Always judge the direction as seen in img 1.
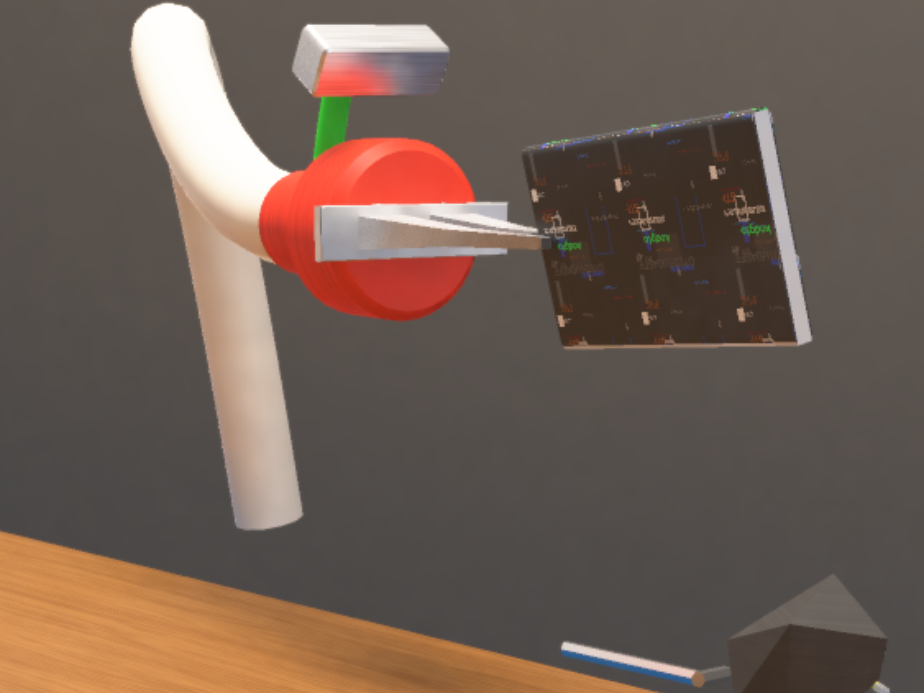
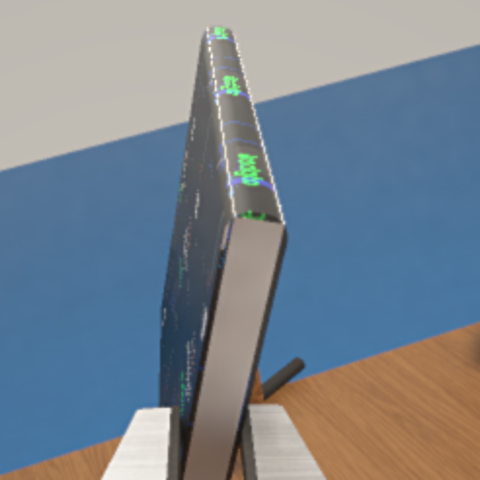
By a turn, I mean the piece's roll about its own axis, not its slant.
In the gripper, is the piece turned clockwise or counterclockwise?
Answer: Counterclockwise
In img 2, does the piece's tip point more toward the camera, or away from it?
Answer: Away
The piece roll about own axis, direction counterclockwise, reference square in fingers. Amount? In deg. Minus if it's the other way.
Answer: +11
